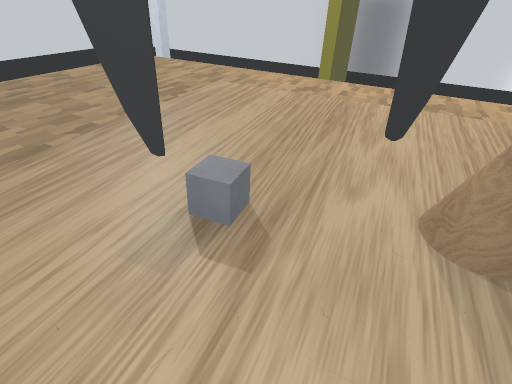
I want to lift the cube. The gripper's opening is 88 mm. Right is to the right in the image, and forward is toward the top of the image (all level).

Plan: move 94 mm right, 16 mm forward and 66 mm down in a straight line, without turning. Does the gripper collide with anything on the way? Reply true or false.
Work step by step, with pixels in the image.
Path of the gripper's tip: (285, 145) to (448, 253)
Height above the table: 54 mm to -12 mm
After 52 mm, a finger hits the wooden cone at (466, 193).
Answer: true
